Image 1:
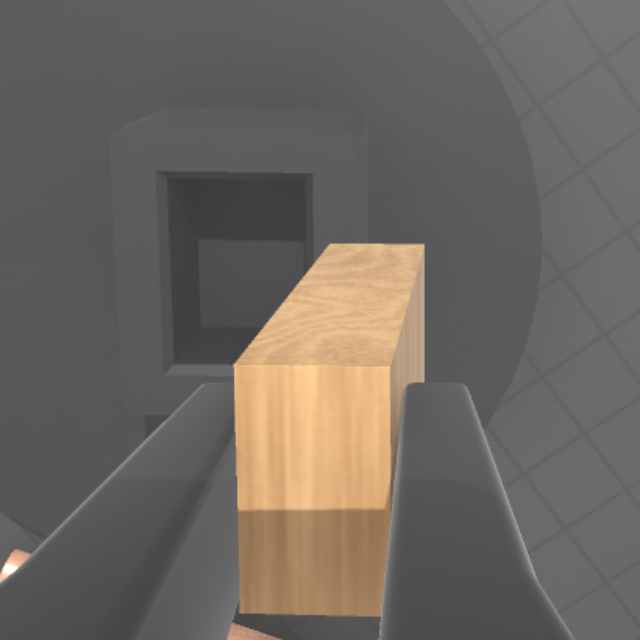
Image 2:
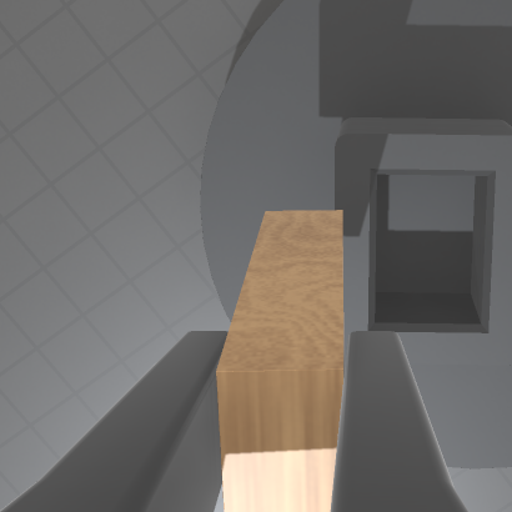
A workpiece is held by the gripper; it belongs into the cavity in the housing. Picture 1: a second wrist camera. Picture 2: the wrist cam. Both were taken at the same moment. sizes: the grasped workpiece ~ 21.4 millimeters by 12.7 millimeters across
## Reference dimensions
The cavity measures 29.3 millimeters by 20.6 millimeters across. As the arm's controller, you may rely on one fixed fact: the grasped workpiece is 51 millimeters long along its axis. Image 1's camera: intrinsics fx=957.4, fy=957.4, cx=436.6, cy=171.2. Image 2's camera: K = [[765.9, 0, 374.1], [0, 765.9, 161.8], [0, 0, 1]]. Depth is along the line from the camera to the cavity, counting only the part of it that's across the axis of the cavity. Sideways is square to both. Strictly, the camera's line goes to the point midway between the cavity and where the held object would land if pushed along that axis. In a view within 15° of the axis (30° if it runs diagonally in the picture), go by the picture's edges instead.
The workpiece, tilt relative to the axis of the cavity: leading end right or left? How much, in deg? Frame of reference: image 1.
Right, 4 degrees
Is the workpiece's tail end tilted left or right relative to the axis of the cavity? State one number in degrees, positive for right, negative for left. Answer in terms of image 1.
-4
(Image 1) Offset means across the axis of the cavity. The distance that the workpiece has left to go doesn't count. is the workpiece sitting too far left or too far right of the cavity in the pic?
too far right
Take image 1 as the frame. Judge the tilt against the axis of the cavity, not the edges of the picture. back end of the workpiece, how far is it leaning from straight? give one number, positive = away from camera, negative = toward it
-3°
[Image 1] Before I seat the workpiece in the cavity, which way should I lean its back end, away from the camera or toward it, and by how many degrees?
Away from the camera, by 3 degrees.
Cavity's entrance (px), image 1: [236, 276]
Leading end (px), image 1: [377, 321]
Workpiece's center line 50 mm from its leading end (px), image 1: [316, 485]
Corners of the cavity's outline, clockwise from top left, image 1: [164, 179], [304, 181], [306, 369], [171, 367]
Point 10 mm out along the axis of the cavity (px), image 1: [222, 297]
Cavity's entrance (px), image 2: [430, 252]
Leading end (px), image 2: [305, 270]
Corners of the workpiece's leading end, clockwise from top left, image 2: [265, 210], [342, 209], [343, 328], [269, 329]
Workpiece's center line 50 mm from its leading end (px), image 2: [283, 455]
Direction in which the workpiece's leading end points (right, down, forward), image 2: [-0.04, -0.25, 0.97]
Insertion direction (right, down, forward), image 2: [0.00, -0.18, 0.98]
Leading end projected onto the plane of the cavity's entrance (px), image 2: [312, 244]
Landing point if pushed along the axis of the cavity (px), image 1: [384, 286]
